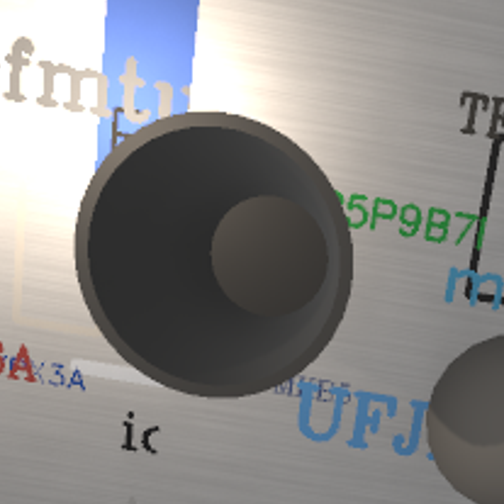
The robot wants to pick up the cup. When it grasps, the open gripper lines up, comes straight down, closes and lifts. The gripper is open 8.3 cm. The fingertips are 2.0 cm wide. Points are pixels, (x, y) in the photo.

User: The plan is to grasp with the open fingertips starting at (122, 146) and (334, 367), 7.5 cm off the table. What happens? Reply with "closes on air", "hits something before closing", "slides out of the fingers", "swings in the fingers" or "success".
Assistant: success
